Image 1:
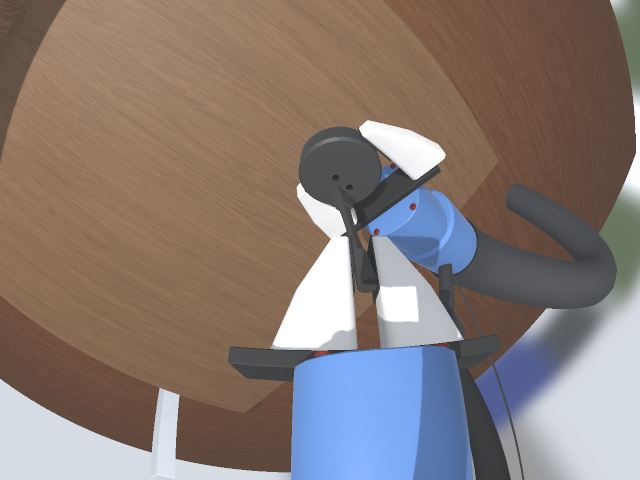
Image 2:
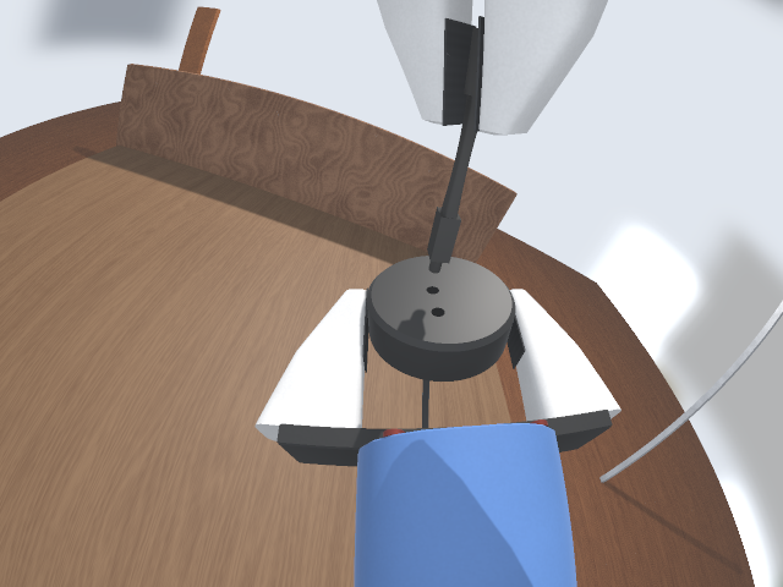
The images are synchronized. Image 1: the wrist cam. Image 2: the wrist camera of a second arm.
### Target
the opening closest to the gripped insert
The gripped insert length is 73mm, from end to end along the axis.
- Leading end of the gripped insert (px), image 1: (337, 188)
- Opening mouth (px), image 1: (335, 177)
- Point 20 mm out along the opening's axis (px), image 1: (337, 198)
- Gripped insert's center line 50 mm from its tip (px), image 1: (356, 245)
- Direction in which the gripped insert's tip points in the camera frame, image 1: [-0.11, -0.67, 0.73]
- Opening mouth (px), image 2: (432, 290)
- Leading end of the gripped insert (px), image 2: (434, 270)
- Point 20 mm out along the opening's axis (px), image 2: (436, 238)
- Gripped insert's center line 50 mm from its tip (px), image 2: (472, 115)
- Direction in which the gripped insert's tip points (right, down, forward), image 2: [-0.14, 0.77, 0.62]
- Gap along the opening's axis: 9.2 mm
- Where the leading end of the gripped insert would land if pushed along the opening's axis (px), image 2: (432, 292)
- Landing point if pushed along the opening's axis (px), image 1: (337, 179)

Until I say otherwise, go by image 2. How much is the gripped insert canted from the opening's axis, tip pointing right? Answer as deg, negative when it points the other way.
-8.9

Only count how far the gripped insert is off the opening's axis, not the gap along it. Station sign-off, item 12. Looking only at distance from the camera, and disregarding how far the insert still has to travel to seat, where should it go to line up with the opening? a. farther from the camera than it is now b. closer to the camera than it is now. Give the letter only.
a

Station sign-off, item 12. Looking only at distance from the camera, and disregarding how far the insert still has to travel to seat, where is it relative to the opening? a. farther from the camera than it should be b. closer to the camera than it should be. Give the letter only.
b
